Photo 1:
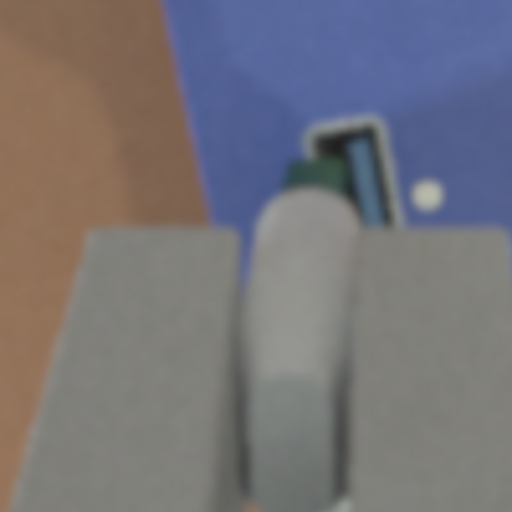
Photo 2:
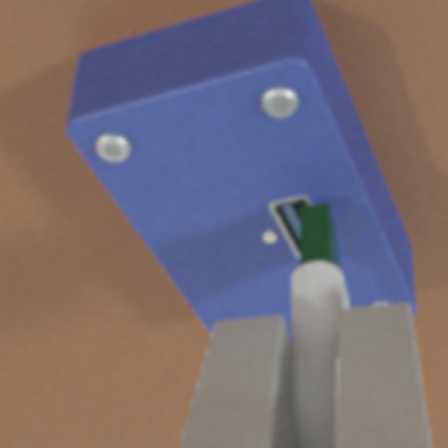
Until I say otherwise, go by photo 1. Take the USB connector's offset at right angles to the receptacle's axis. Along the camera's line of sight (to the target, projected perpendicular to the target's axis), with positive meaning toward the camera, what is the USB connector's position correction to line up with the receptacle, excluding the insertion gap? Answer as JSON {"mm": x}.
{"mm": 1.9}
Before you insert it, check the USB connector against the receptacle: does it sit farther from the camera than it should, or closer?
Farther
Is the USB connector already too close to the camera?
No
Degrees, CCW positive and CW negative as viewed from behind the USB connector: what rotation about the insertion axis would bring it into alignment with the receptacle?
10.3°
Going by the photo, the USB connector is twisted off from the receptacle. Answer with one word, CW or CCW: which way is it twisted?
CW
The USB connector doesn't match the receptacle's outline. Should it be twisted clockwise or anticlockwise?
anticlockwise
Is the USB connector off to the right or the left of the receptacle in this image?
The left
